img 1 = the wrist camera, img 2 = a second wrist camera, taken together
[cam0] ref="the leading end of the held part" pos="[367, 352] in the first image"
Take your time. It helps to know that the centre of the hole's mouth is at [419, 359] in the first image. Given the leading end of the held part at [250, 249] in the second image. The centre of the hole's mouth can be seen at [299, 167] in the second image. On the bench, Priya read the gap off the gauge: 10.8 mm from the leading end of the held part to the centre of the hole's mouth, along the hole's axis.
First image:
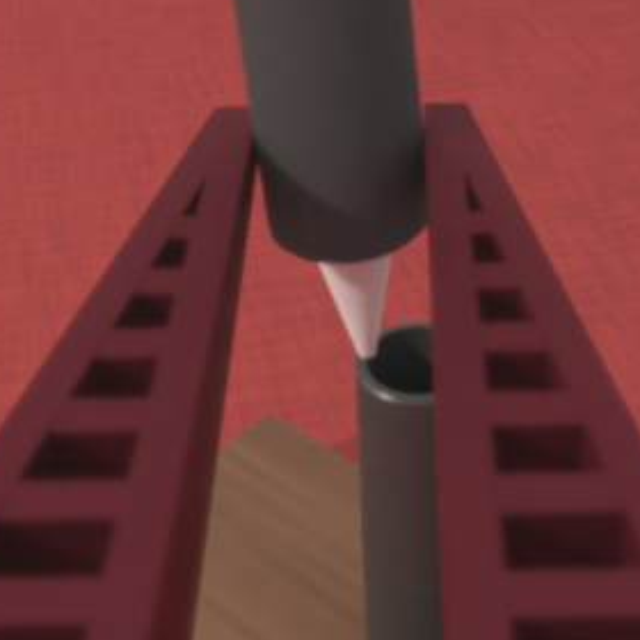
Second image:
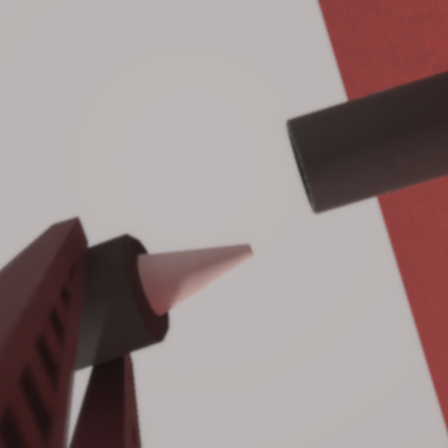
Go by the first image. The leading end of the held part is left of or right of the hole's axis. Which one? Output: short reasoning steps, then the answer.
Tip at [367, 352], hole at [419, 359]
Gap along the axis ≈ 10.8 mm
Pushed straight in, it lands at [369, 429]
Its miss has a component of 51.2 px left
Scale that way ≈ 8.58 px/mm
Offset = 51.2 / 8.58 = 6.0 mm
=> Left

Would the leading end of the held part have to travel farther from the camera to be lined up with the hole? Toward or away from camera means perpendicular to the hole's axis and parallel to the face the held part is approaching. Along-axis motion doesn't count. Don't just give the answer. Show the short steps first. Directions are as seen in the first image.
The first image: tip at [367, 352], hole at [419, 359]
The second image: tip at [250, 249], hole at [299, 167]
Let g be the gap along the axis, d the offset away from the first image's camera, and s the offset to the right in the first image
s ≈ -6.0 mm
In the first image it looks 0.8 mm out along the axis: 0.78 g + 0.62 d + 0.01 s = 0.8
In the second image it looks 10.3 mm out along the axis: 1.0 g + 0.05 d - 0.02 s = 10.3
Solving: g = 10.8 mm, d = -12.2 mm
=> Yes

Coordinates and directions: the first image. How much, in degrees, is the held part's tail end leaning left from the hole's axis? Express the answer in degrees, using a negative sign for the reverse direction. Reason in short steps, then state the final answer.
Tip at [367, 352]
30 mm back along its center line: [335, 105]
If it were straight, that would be at [358, 110]
The difference has a component of 23.1 px left
At about 10.07 px/mm, that's 23.1 / 10.07 = 2.3 mm
Its tail end leans asin(2.3 / 30) = 4° that way, so its tip points right
=> +4

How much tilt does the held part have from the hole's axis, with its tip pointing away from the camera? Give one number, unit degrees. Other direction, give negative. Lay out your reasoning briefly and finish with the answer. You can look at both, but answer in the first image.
If it were straight, the held part would be seen about 52° from end-on
It's seen about 55° from end-on
Its tail end leans 55 - 52 = 3° farther from the camera, so its tip points closer to the camera
=> -3
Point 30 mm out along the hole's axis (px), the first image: [416, 143]
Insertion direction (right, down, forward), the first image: [0.02, 0.88, 0.48]
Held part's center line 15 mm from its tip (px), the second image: [156, 282]
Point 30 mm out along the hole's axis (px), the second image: [119, 221]
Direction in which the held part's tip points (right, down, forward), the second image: [0.93, -0.34, -0.14]
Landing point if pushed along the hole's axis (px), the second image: [321, 228]

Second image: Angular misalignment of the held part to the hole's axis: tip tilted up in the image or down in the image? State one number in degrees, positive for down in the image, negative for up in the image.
-3

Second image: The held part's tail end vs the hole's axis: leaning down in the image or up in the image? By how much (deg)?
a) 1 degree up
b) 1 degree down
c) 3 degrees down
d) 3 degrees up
c

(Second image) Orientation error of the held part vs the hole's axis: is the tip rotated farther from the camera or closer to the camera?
Closer

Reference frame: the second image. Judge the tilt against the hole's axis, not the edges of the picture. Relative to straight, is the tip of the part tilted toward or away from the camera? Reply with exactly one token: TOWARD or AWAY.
TOWARD
